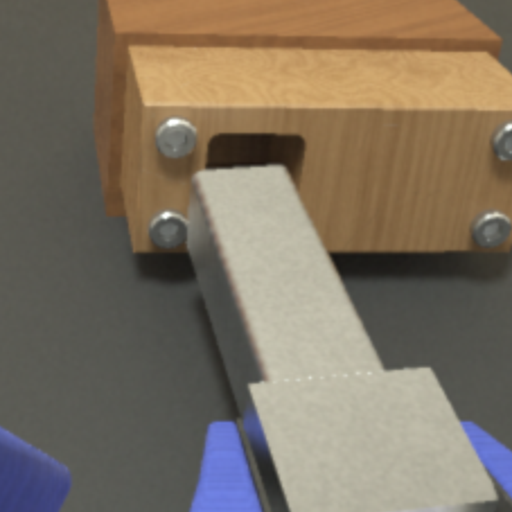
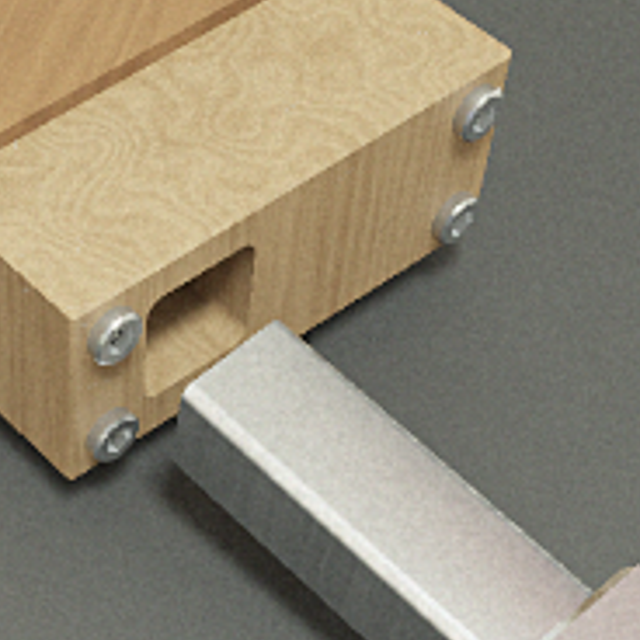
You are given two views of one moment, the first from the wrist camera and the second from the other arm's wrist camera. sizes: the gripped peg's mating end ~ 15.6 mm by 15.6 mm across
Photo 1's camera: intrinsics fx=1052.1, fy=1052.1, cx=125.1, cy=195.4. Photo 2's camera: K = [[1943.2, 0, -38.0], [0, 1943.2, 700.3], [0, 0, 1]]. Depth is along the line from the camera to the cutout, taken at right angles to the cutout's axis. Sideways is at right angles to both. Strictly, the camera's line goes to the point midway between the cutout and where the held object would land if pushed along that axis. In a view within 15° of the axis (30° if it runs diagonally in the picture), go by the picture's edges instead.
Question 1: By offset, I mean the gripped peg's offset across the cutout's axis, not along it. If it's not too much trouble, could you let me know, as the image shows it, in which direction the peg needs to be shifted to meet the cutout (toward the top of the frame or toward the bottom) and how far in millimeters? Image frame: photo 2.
Toward the top of the frame, 4 mm
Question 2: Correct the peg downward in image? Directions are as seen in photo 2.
No
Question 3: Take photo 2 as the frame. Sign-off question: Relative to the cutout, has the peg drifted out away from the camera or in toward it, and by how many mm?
In toward the camera, 2 mm
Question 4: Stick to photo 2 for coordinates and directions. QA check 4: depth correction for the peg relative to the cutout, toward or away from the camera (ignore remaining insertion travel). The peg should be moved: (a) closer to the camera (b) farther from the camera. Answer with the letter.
b
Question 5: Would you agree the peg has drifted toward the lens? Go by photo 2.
Yes
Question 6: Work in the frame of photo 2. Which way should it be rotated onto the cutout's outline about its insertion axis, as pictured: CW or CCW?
CW
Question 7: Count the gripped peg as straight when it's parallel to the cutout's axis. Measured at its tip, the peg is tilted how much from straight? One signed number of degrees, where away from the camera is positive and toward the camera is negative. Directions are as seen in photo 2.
-7.9°
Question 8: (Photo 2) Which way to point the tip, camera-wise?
Away from the camera.
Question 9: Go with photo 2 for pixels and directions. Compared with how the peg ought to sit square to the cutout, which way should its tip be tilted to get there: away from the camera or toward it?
Away from the camera
